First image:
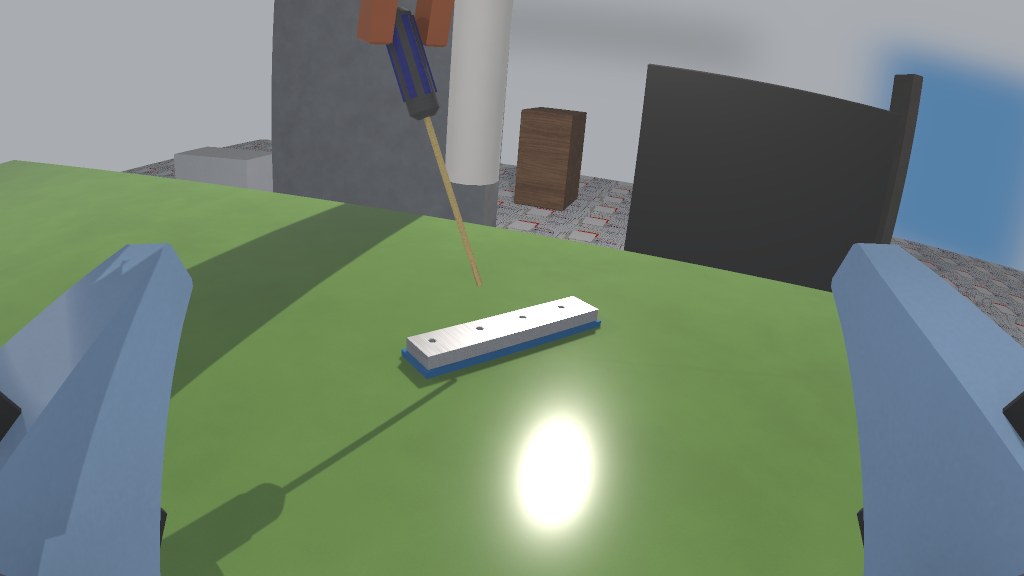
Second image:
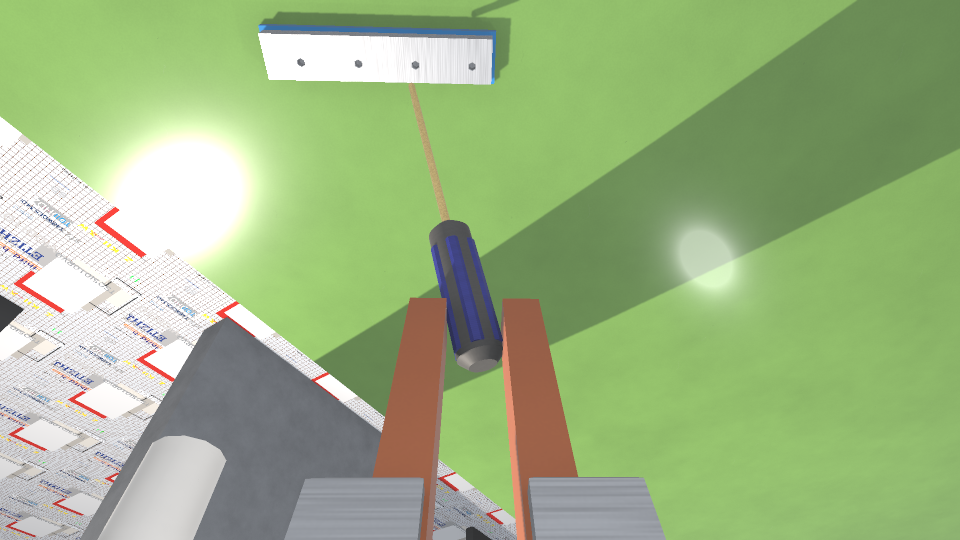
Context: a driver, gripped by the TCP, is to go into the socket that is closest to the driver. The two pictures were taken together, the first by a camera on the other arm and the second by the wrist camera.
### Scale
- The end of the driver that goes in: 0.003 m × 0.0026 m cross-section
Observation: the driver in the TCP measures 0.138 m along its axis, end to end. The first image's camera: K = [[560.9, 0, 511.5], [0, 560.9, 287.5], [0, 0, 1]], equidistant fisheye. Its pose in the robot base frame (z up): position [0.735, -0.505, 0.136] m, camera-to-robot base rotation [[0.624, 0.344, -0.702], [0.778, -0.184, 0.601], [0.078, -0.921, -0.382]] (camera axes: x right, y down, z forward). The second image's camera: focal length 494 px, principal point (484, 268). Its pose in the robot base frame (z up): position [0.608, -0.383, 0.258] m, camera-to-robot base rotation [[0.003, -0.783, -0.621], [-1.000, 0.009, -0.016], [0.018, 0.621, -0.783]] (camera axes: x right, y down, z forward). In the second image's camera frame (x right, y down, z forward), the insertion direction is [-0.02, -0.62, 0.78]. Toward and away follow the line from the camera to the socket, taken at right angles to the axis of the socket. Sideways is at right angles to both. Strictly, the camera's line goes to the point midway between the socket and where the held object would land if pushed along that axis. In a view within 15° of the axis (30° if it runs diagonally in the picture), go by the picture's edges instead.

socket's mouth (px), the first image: (479, 328)
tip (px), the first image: (479, 285)
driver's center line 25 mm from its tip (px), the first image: (464, 236)
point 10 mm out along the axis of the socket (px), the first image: (481, 310)
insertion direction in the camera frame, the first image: [-0.08, 0.92, 0.38]
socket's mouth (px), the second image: (415, 65)
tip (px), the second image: (411, 85)
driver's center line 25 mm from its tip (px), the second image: (420, 121)
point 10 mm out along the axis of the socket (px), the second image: (413, 71)
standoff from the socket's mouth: 22 mm
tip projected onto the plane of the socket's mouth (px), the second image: (415, 69)
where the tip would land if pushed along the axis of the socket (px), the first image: (477, 326)

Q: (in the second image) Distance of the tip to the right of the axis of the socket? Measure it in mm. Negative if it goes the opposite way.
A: 1

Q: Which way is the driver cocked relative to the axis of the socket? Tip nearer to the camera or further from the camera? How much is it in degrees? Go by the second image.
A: 12° nearer

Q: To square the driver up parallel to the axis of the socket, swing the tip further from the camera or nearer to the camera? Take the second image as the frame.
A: further

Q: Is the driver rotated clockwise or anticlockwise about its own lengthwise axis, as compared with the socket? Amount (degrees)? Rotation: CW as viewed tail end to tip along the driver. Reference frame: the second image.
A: Unclear from this view: somewhere between 11° clockwise and 25° anticlockwise. A closer look or another angle would help.

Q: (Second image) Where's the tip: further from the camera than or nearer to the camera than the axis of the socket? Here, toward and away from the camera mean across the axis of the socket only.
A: further

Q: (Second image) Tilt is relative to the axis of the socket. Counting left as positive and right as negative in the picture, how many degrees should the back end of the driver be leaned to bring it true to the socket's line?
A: 18°

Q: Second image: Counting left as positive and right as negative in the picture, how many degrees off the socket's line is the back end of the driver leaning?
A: -18°
